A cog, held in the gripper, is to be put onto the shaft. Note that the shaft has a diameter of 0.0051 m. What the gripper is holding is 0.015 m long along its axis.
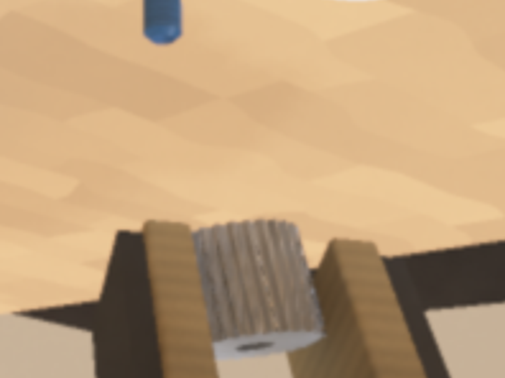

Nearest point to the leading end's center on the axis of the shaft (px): (164, 173)

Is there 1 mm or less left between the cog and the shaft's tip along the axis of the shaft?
No
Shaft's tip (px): (162, 39)
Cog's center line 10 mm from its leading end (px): (246, 309)

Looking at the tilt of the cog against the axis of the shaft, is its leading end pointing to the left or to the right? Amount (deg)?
Left, 10 degrees

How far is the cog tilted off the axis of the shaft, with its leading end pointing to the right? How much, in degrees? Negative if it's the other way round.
-10

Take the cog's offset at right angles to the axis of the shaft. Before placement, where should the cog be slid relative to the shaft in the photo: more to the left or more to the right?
It should be slid more to the left.
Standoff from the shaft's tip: 18.2 mm

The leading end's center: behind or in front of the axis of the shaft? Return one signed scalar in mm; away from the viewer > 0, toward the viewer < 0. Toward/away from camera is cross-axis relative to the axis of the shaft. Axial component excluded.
30.3

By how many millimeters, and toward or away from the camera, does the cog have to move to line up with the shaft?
30.3 mm toward the camera.

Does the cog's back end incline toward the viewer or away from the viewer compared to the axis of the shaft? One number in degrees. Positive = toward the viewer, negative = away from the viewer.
0
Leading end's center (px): (229, 239)
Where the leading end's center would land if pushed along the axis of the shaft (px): (224, 121)
